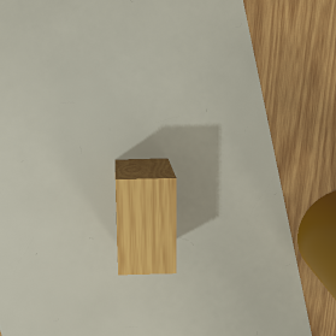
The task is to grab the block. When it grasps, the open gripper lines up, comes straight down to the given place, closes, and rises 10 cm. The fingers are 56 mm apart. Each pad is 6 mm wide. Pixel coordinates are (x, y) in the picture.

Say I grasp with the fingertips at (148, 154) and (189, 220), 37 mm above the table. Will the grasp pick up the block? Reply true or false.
false
